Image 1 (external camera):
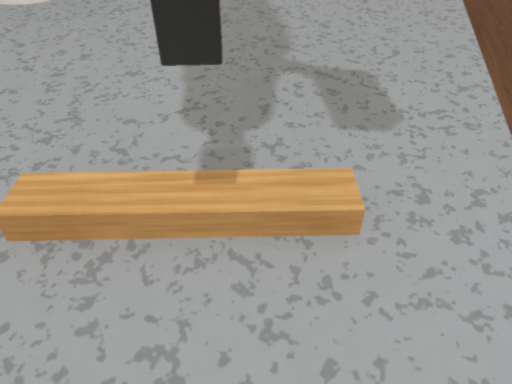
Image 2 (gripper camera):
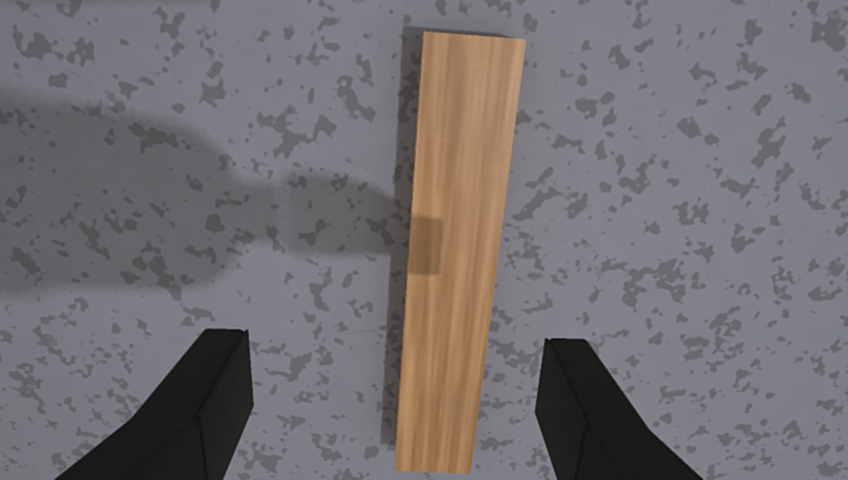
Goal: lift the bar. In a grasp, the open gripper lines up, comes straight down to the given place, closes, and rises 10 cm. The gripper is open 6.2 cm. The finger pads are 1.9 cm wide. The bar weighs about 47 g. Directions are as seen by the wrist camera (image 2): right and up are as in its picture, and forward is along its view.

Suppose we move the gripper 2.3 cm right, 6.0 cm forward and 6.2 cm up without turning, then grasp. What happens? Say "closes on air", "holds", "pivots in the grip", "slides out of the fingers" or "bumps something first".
holds
